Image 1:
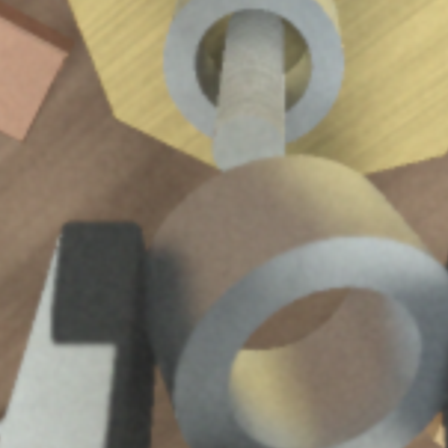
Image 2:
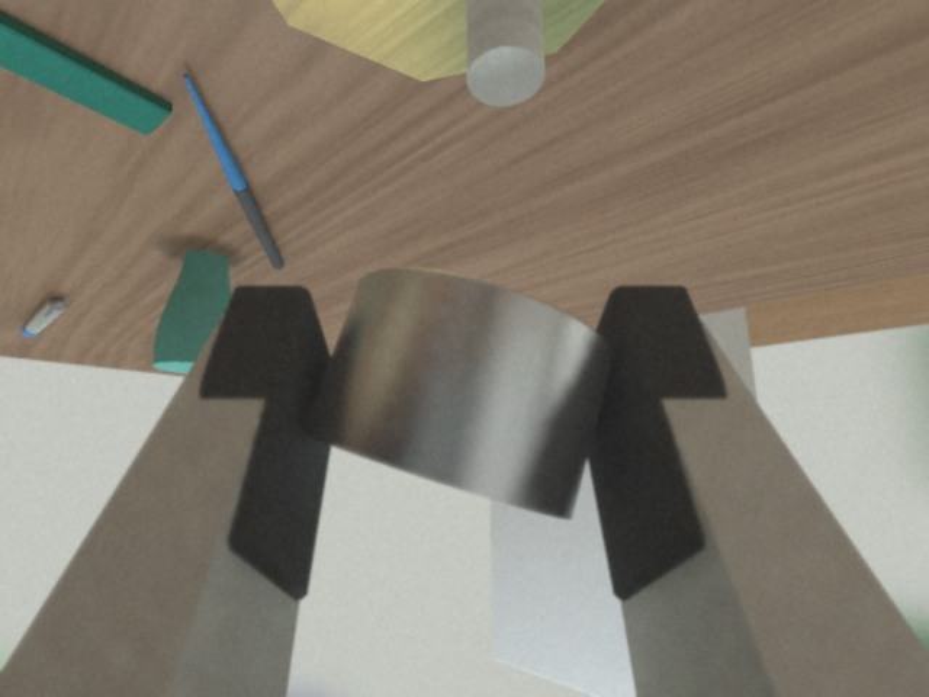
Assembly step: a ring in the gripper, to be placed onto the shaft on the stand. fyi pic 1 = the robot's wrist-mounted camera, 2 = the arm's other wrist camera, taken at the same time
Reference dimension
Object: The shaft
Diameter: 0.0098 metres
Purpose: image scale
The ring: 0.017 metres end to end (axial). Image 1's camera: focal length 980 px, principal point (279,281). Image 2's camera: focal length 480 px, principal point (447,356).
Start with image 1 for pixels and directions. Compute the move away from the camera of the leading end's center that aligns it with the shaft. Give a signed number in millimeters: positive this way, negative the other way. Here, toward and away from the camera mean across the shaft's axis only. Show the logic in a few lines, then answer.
Image 1: leading end at (272,278), shaft at (248,149)
Image 2: leading end at (481,326), shaft at (505,78)
Let g be the gap along the axis, d the offset away from image 1's camera, and s the offset to the right in image 1
s ≈ 3.5 mm
In image 1 it looks 13.4 mm out along the axis: 0.43 g + 0.9 d - 0.03 s = 13.4
In image 2 it looks 24.1 mm out along the axis: 0.75 g - 0.65 d - 0.12 s = 24.1
Solving: g = 32.3 mm, d = -0.4 mm
So: 0.4
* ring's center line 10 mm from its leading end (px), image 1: (302,330)
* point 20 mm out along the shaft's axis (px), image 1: (244,224)
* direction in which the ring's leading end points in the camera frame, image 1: [-0.30, -0.52, 0.80]
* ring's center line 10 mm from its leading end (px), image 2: (455,411)
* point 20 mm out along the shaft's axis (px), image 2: (509,224)
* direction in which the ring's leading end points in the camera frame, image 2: [0.30, -0.93, 0.19]
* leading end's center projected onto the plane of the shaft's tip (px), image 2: (477,81)
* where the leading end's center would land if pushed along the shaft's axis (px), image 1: (274,146)
